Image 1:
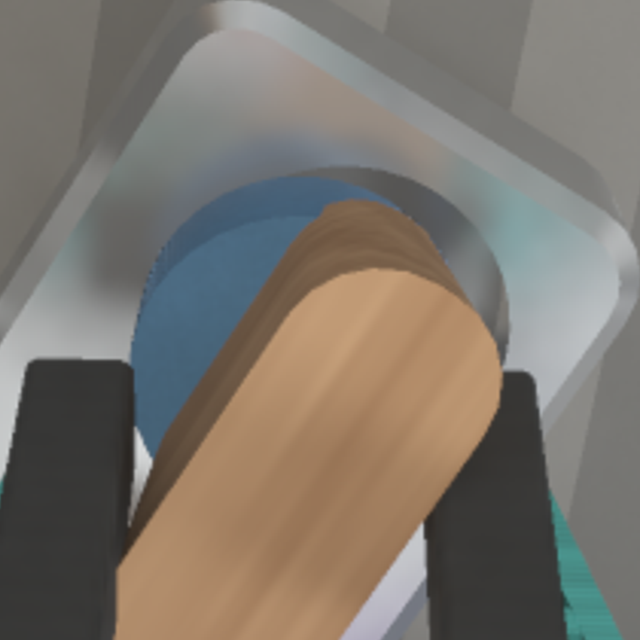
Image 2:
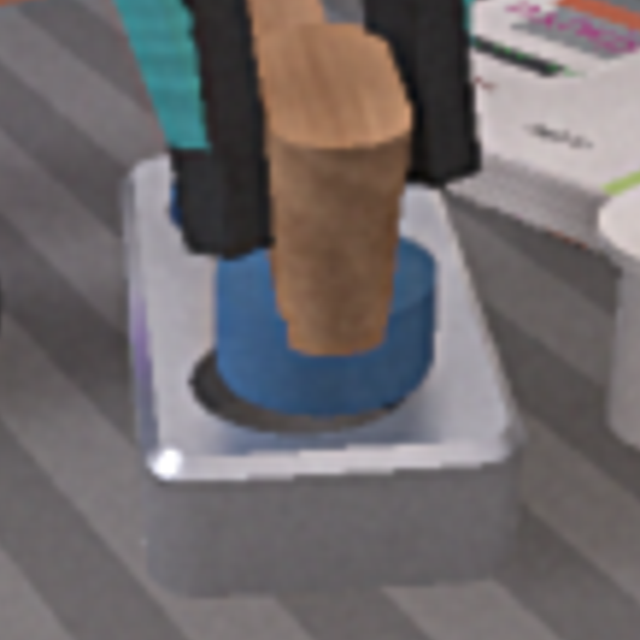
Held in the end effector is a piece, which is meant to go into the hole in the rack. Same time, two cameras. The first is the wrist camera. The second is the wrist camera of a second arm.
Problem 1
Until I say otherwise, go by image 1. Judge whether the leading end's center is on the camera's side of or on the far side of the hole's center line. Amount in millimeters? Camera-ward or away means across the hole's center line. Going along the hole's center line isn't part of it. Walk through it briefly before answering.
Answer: Image 1: leading end at (300, 326), hole at (343, 325)
Image 2: leading end at (324, 364), hole at (300, 378)
Let g be the gap along the axis, d the offset away from image 1's camera, and s the offset to the right in image 1
s ≈ -3.3 mm
In image 1 it looks 0.0 mm out along the axis: 0.34 g + 0.94 d + 0.03 s = 0.0
In image 2 it looks 1.5 mm out along the axis: 0.88 g + 0.38 d - 0.3 s = 1.5
Solving: g = 0.6 mm, d = -0.1 mm
=> Camera's side, 0.1 mm
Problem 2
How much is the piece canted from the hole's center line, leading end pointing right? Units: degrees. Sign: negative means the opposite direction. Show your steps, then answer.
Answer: Leading end at (300, 326)
30 mm back along its center line: (297, 484)
If it were straight, that would be at (297, 484)
The difference has a component of 0.0 px right
At about 15.6 px/mm, that's 0.0 / 15.6 = 0.0 mm
Its tail end leans asin(0.0 / 30) = 0° that way
=> 0
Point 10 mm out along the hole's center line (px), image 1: (345, 371)
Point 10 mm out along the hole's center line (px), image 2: (301, 298)
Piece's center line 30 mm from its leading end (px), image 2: (328, 111)
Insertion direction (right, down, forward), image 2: [0.08, 0.79, 0.60]
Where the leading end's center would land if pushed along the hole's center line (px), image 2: (324, 369)
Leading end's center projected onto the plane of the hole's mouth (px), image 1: (300, 324)
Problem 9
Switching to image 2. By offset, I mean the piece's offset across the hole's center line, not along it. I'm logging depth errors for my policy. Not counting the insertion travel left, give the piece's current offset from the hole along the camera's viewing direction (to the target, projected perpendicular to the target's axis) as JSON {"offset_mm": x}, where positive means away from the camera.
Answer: {"offset_mm": 2.0}
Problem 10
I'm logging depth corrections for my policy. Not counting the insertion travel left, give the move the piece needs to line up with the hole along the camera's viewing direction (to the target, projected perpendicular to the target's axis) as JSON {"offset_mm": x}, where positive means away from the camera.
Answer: {"offset_mm": -2.0}
